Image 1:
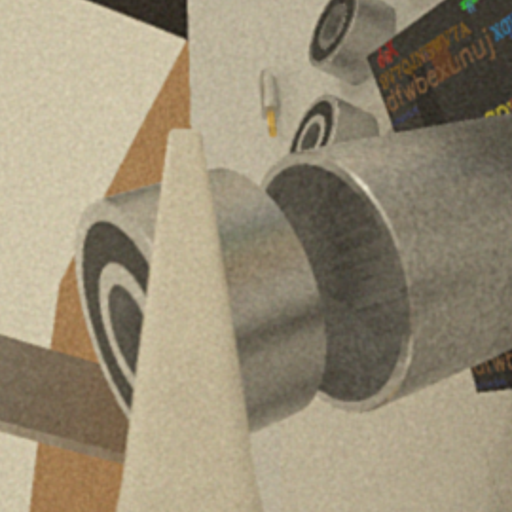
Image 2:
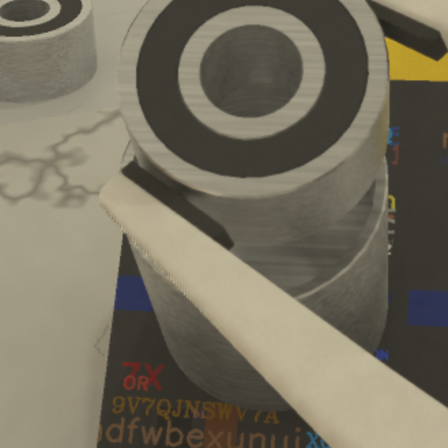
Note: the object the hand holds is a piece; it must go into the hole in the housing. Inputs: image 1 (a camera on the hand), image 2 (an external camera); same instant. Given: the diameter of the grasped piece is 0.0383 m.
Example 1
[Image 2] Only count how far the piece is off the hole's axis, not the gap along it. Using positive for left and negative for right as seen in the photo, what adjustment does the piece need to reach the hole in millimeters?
+2.8 mm

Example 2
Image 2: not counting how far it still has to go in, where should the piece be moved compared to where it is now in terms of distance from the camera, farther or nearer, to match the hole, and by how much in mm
nearer, 1.3 mm

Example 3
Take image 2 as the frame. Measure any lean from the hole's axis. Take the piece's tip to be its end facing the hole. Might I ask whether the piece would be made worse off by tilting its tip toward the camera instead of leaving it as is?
No

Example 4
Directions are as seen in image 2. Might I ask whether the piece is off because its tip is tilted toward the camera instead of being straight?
No
